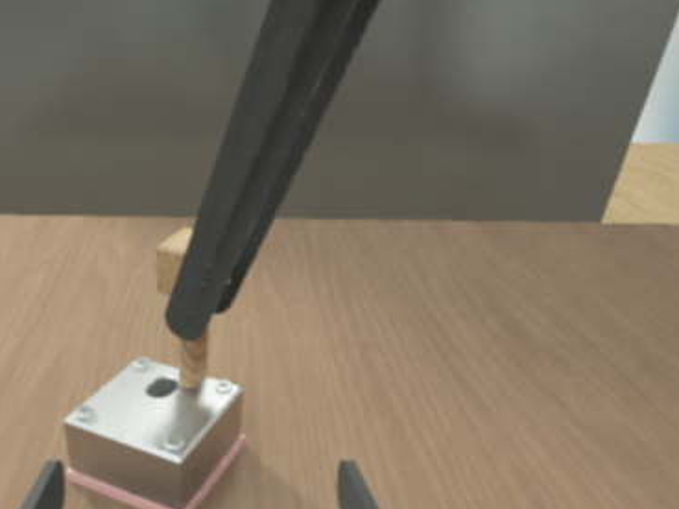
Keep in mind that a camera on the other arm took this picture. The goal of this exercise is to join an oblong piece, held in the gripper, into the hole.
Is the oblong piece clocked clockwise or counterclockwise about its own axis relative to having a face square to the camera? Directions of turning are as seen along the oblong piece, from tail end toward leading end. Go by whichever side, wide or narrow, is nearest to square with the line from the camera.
Clockwise
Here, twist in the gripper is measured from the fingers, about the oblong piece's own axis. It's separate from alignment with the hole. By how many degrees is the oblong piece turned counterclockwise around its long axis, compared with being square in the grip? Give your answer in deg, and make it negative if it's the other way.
0
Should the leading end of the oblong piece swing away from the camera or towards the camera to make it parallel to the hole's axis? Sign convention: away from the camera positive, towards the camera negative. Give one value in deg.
-3
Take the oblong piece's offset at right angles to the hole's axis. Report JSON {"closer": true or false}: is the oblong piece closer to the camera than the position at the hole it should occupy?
{"closer": false}
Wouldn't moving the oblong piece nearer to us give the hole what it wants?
Yes
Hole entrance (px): (162,386)
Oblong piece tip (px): (193,378)
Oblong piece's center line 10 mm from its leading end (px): (193,356)
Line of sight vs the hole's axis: 56°
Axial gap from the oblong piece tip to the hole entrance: 1.3 mm
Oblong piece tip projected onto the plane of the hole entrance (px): (193,380)
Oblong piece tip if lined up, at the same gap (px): (162,384)
